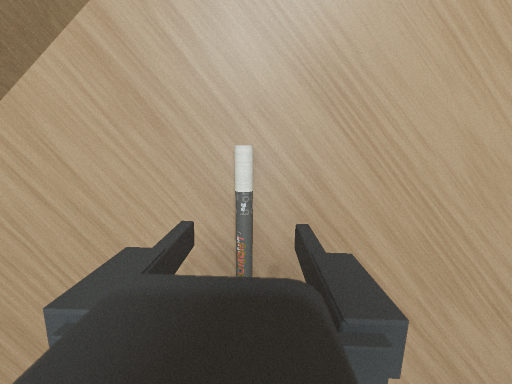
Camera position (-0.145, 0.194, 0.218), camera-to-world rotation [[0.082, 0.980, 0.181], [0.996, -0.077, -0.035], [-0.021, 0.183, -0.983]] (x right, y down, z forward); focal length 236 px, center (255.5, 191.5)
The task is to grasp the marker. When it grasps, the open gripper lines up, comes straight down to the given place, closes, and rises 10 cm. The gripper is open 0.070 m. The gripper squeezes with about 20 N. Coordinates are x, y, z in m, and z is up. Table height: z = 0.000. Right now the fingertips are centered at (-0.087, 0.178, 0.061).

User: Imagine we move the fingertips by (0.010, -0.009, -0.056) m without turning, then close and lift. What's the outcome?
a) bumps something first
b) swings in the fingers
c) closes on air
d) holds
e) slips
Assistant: d
